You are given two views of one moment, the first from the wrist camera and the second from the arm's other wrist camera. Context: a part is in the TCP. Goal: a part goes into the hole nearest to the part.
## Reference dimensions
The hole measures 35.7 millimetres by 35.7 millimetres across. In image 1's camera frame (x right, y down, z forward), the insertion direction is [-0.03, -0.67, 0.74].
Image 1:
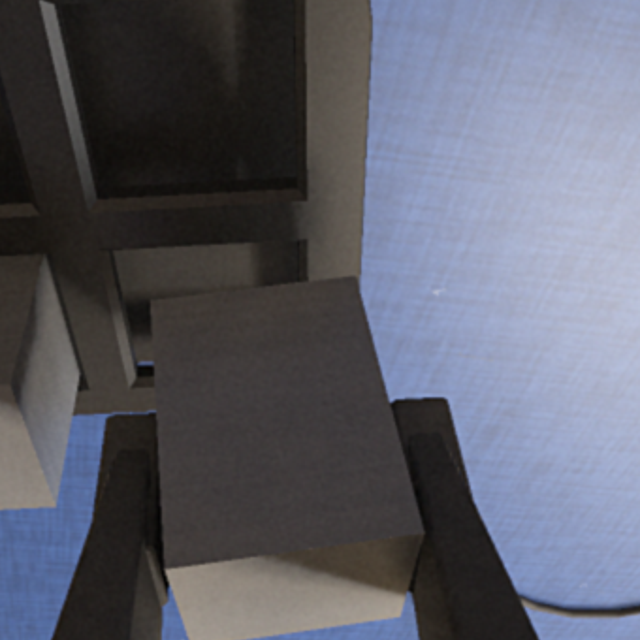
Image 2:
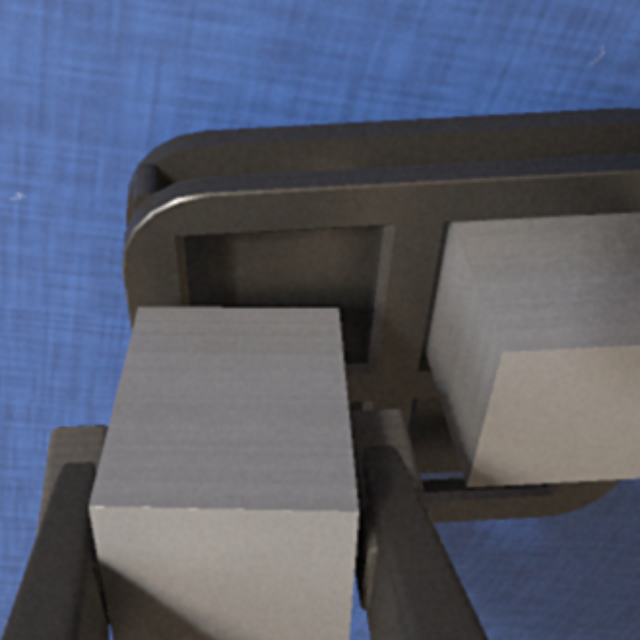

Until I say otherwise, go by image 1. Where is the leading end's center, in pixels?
[257, 347]
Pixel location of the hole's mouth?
[211, 319]
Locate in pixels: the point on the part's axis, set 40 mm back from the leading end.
[290, 561]
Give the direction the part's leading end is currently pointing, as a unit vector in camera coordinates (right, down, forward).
[-0.13, -0.76, 0.63]
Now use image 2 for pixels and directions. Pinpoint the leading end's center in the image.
[239, 385]
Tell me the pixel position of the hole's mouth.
[283, 310]
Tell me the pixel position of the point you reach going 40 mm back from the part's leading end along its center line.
[228, 563]
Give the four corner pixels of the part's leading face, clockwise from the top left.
[137, 307], [338, 308], [331, 455], [154, 452]
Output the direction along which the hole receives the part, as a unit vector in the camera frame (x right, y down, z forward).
[-0.03, -0.67, 0.74]
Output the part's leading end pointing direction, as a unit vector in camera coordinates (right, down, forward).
[0.07, -0.55, 0.83]
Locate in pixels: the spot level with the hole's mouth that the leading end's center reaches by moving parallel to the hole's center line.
[236, 333]
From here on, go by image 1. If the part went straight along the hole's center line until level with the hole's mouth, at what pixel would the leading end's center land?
[256, 297]
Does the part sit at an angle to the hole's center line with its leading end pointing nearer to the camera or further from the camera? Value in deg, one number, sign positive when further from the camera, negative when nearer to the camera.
-8
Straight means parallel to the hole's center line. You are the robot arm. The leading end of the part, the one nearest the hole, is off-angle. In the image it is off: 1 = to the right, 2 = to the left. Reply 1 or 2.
2
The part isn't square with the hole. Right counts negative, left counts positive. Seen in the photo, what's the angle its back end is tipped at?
-6°
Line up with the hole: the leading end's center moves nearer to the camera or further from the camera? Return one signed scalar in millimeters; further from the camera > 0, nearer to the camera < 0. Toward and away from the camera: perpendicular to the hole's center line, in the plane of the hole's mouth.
+6.0
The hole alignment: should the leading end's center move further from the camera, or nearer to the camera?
Further
